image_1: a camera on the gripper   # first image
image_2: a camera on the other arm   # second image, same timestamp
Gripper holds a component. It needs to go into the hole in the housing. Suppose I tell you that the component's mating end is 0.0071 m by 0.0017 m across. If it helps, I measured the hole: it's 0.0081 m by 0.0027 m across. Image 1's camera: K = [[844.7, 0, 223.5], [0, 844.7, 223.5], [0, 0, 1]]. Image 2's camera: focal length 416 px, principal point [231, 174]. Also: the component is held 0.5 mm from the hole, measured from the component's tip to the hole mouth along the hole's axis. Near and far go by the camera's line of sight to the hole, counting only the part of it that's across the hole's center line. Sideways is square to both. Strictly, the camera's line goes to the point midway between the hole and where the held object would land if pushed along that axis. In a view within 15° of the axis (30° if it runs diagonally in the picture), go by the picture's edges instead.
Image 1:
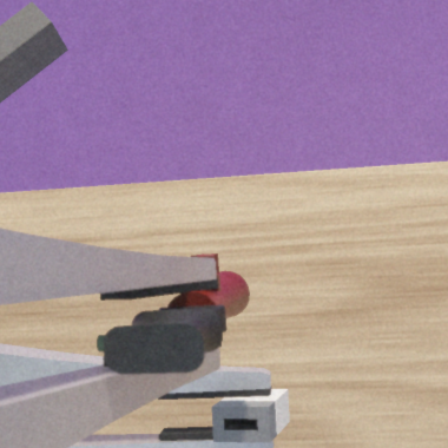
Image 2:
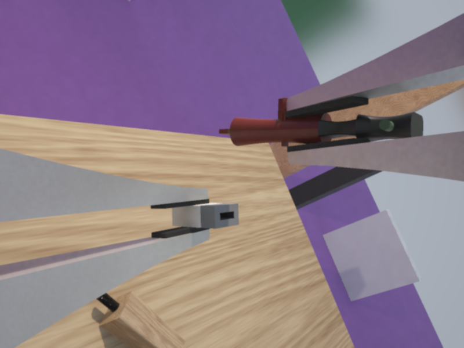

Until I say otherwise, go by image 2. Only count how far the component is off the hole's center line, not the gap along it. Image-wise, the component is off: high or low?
High

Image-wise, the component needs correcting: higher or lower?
Lower

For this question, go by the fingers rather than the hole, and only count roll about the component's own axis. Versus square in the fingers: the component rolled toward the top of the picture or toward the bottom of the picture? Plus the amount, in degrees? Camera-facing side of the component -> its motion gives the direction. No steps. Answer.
0°

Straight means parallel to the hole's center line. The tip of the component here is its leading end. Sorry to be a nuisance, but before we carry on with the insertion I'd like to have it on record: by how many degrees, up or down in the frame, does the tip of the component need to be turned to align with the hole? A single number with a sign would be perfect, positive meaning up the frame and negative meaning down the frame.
-4°

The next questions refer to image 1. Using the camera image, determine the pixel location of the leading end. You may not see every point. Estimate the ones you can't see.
[231, 290]

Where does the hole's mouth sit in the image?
[240, 424]

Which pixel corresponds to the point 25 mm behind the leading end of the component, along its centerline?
[209, 307]

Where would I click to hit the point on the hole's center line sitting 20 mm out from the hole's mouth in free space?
[216, 445]

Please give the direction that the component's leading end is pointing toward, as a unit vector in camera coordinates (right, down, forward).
[0.19, -0.06, 0.98]

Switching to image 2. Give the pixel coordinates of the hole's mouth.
[227, 215]

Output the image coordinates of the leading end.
[224, 132]

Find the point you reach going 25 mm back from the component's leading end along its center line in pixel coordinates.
[284, 130]

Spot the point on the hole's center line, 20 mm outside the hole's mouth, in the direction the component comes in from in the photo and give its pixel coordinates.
[271, 217]

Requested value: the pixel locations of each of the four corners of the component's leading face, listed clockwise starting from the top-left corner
[218, 129], [230, 130], [230, 135], [218, 133]

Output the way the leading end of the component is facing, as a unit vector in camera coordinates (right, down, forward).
[-0.82, -0.04, 0.58]

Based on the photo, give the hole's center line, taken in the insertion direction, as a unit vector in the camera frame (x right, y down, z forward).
[-0.77, 0.03, 0.64]

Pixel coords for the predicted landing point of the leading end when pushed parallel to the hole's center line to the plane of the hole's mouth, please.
[223, 132]

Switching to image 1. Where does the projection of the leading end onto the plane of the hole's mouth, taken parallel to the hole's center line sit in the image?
[231, 290]
